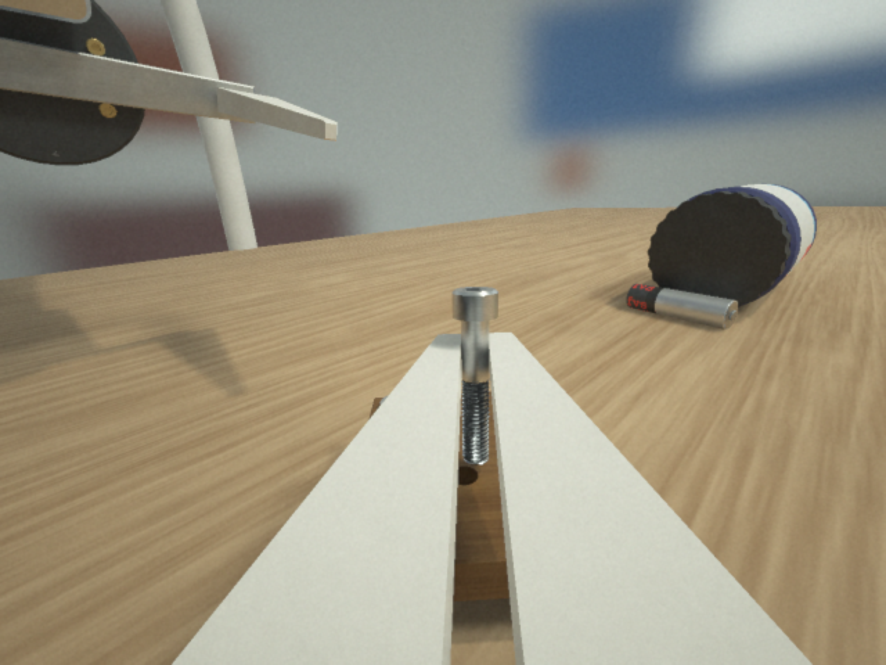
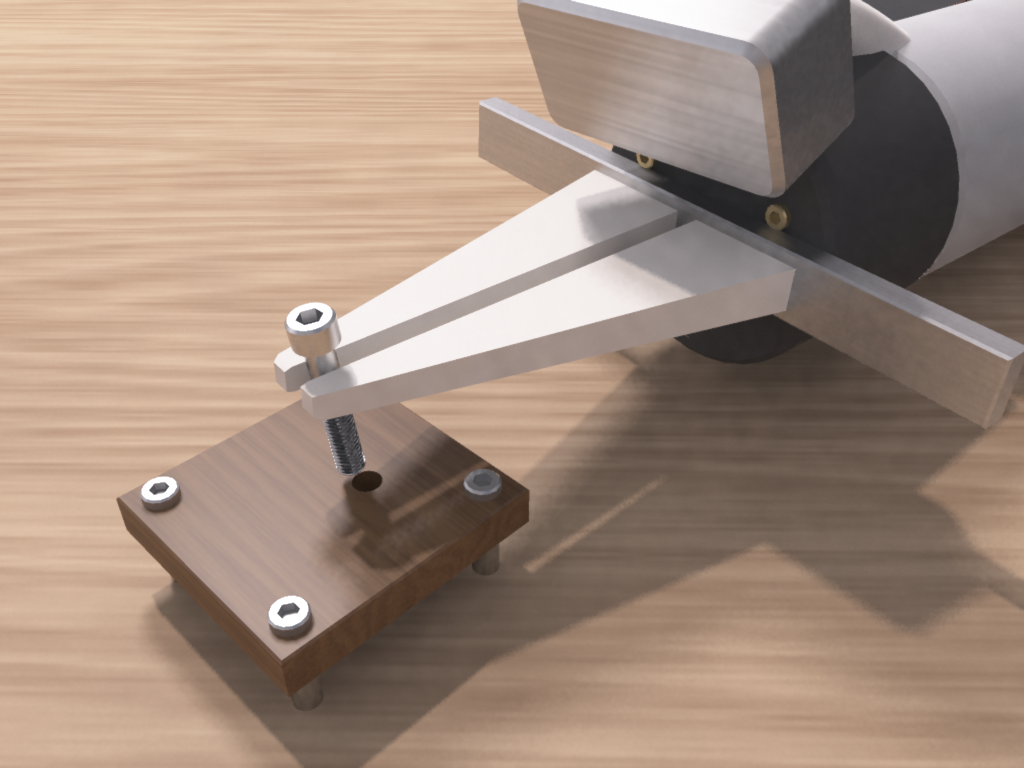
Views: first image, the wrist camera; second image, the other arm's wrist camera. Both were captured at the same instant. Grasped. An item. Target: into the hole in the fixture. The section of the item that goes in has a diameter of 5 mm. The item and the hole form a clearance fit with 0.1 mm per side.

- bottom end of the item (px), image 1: (475, 458)
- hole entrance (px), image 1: (464, 475)
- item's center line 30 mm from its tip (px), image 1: (474, 298)
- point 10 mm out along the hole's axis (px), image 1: (462, 429)
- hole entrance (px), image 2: (367, 481)
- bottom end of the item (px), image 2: (351, 466)
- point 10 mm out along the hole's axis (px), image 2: (361, 436)
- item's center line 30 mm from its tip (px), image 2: (311, 324)
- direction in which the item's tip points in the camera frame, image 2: [0.10, 0.76, 0.65]
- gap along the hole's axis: 2.8 mm
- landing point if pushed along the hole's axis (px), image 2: (353, 478)
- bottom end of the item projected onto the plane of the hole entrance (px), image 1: (475, 470)
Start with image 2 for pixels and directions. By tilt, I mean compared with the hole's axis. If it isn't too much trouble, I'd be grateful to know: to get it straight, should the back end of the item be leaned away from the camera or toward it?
Away
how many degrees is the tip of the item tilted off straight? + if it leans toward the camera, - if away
-2.0°
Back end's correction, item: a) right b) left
a
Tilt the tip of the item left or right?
Left
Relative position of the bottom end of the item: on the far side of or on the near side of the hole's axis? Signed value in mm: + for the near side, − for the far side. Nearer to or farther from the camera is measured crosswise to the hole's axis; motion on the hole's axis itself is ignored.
-1.3
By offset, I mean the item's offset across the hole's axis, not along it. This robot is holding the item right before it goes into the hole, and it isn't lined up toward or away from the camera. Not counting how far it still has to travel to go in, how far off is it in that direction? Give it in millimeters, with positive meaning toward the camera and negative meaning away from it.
-1.3 mm
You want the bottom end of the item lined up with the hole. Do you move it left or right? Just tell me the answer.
right
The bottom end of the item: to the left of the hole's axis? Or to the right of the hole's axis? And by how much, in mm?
left, 2.2 mm
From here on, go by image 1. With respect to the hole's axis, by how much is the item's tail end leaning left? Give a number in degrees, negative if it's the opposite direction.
-0.8
